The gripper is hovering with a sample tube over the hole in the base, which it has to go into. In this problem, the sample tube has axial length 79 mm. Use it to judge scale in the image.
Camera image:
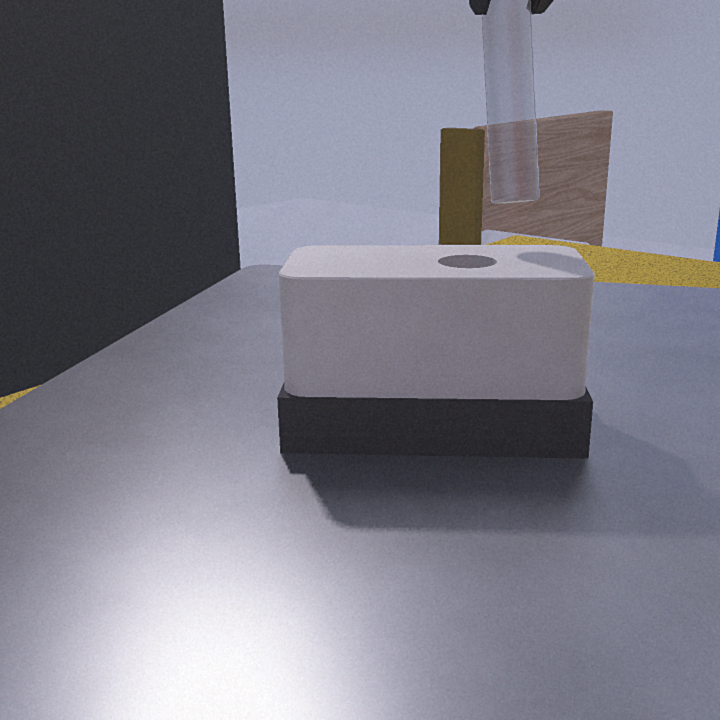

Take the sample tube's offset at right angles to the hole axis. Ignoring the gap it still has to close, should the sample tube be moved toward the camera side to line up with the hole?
Yes

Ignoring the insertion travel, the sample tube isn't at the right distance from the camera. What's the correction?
Bring it closer to the camera.

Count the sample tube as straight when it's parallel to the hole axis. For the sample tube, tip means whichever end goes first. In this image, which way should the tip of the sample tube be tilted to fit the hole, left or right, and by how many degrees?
Left, 5 degrees

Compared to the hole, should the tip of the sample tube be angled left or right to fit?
Left.

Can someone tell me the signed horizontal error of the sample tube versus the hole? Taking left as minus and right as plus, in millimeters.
+16.2 mm

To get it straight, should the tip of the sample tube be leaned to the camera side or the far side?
Lean it 11° to the far side.

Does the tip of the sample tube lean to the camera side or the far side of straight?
It leans to the camera side, by 11°.
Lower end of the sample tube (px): (515, 201)
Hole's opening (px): (467, 261)
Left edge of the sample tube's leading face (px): (493, 203)
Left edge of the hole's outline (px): (437, 260)
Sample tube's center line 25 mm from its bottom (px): (511, 131)
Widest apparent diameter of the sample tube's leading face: 44 px
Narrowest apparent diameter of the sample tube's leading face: 2 px
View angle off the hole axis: 77°
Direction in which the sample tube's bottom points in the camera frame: [0.07, 0.99, 0.13]
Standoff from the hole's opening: 17.7 mm
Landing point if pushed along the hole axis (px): (513, 249)
